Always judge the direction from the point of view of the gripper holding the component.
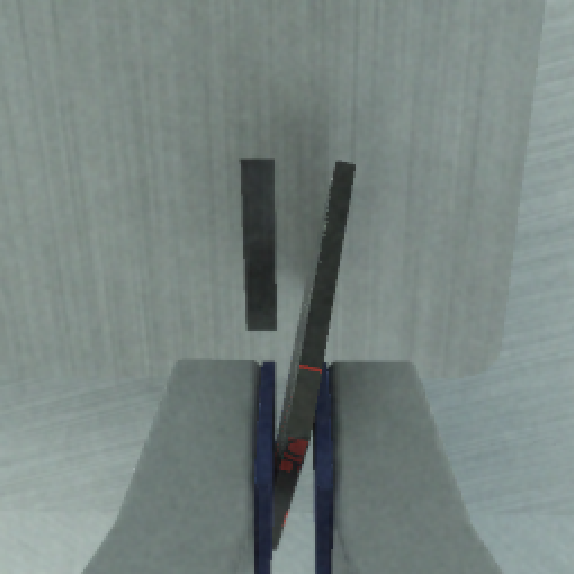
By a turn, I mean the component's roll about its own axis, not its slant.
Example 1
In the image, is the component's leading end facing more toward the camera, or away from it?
away
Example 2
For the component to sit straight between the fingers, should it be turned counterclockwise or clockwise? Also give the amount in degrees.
7.5° counterclockwise
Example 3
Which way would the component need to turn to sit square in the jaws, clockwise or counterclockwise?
counterclockwise
